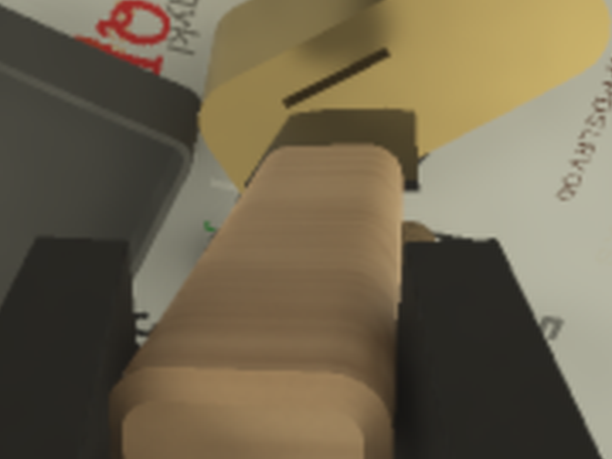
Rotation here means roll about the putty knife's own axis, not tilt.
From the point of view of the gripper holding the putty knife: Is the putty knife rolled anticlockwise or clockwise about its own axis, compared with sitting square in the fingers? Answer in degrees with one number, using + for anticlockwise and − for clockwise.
2
